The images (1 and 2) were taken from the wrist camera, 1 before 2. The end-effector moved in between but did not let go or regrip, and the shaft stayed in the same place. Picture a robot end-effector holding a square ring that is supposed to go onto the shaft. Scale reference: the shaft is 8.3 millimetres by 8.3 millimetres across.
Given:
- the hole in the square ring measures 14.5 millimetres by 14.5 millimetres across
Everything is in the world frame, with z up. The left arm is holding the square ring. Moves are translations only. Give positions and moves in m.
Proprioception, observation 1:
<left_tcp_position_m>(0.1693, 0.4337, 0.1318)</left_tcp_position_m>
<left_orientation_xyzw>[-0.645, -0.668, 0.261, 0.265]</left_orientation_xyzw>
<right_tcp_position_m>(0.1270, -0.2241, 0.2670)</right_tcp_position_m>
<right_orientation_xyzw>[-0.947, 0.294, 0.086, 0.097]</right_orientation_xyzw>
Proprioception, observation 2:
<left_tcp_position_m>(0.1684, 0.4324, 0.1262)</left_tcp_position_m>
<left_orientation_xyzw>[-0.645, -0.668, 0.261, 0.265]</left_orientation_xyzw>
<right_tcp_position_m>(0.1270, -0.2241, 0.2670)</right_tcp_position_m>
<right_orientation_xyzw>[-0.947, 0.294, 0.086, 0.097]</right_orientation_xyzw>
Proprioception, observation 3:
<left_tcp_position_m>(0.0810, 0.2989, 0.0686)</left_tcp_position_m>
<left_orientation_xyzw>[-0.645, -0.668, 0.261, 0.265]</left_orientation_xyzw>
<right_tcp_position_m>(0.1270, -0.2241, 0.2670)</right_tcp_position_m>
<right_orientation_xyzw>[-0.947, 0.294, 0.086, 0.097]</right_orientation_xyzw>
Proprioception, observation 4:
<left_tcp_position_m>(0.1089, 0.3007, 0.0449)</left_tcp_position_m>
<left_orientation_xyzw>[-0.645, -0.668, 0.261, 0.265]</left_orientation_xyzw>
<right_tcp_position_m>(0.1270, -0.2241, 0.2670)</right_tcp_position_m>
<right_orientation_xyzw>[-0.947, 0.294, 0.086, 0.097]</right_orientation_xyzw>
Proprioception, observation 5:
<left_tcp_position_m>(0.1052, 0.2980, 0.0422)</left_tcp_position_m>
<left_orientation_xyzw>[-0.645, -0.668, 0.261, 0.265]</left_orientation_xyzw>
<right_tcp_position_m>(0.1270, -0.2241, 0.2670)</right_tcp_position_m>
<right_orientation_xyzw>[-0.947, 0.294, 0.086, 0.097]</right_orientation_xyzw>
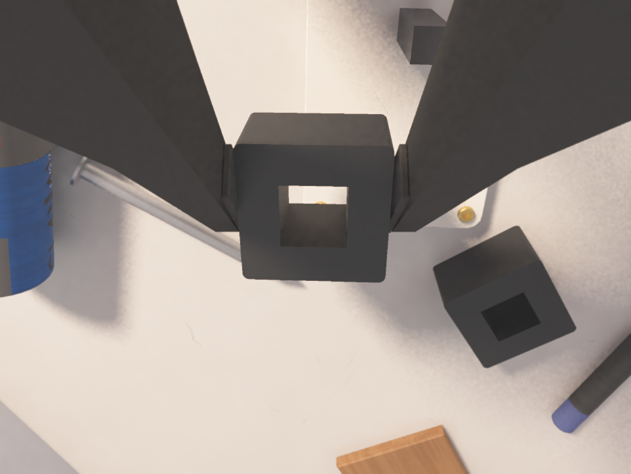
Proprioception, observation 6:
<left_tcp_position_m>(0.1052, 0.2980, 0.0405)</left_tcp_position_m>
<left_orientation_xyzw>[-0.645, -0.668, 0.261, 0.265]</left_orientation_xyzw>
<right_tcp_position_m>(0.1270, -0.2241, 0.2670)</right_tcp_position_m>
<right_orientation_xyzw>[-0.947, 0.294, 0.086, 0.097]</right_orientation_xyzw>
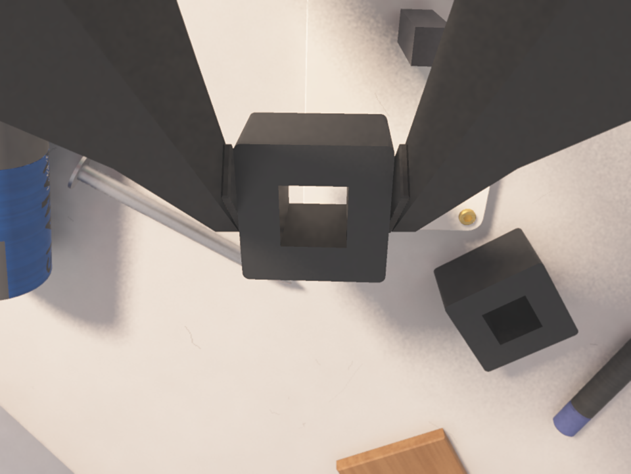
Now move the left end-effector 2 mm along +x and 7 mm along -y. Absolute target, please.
(0.1072, 0.2910, 0.0405)
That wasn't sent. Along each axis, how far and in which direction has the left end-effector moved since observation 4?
(-0.0037, -0.0027, -0.0044)
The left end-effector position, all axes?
(0.1052, 0.2980, 0.0405)
